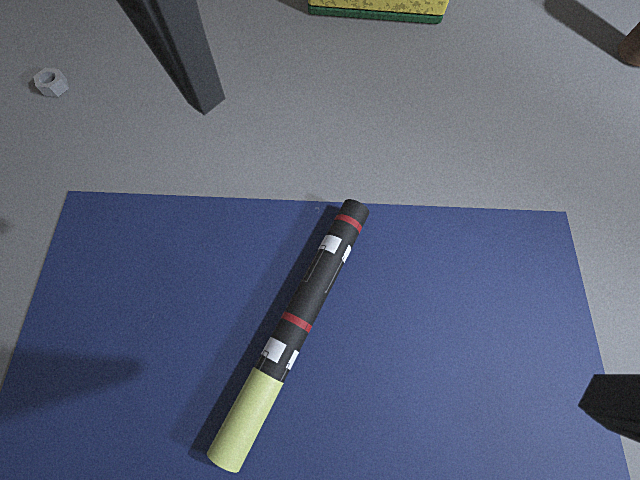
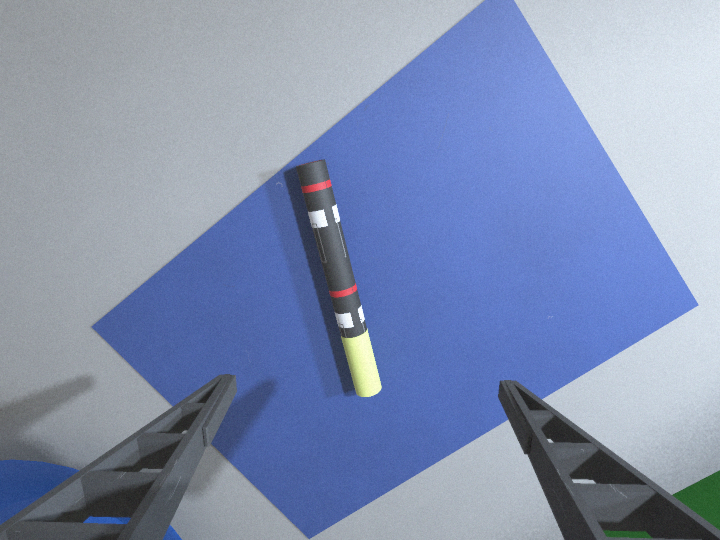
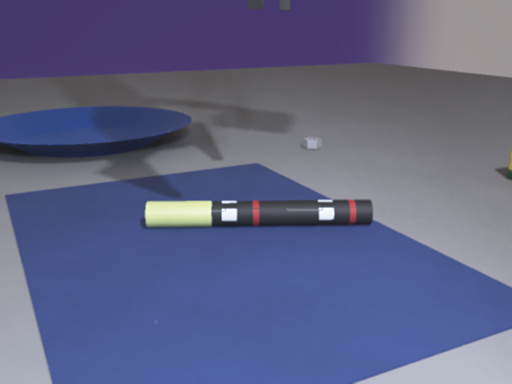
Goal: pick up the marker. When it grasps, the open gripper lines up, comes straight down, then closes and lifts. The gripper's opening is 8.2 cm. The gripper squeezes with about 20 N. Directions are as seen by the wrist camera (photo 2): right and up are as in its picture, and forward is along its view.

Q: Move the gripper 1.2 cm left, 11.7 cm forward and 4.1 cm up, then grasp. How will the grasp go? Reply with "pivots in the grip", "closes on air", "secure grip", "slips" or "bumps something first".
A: secure grip

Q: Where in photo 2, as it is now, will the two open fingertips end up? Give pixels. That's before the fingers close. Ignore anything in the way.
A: (270, 260) and (414, 262)

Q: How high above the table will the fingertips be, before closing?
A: 0.6 cm

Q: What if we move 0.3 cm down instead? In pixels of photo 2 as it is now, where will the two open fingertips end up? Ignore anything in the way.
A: (236, 392) and (498, 398)

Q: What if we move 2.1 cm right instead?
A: (302, 382) and (564, 388)

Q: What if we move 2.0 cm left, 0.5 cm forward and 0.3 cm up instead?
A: (180, 370) and (433, 376)
